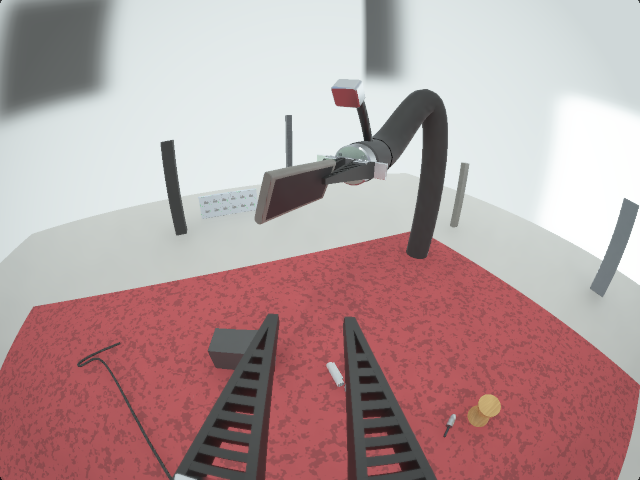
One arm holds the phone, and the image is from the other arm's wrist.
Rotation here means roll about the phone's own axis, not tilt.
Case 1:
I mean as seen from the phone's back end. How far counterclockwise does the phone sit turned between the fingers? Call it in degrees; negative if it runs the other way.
19
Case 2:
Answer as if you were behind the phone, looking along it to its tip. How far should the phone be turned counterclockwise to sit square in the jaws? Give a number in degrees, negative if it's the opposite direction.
-19
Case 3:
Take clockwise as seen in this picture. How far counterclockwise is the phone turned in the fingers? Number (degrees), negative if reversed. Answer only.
-19
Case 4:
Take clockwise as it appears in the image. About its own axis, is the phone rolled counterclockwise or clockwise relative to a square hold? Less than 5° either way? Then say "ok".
Clockwise
